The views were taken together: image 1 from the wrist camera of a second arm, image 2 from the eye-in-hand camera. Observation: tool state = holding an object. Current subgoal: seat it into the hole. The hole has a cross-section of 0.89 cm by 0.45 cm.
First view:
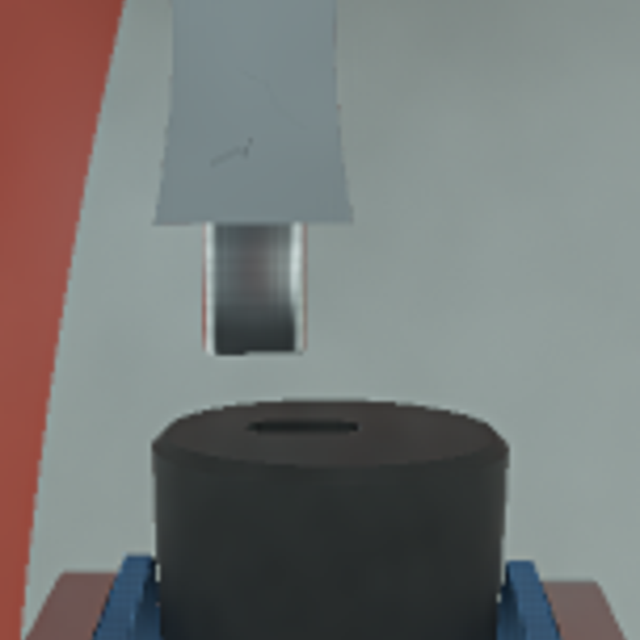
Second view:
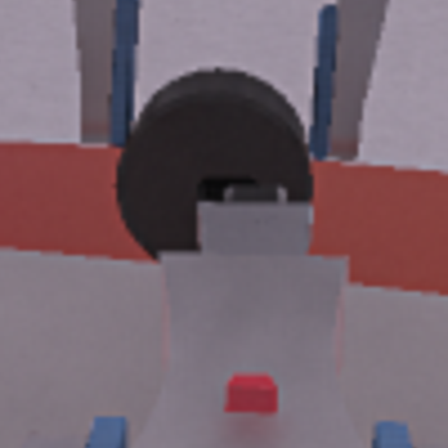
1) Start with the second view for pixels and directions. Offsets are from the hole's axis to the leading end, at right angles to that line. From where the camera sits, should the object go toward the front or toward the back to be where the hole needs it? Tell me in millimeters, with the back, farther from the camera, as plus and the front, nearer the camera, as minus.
+2 mm
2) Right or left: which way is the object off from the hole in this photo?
It's off to the right.
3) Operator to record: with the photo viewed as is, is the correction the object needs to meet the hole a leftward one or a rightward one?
Leftward
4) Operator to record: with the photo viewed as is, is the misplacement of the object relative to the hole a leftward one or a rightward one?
Rightward
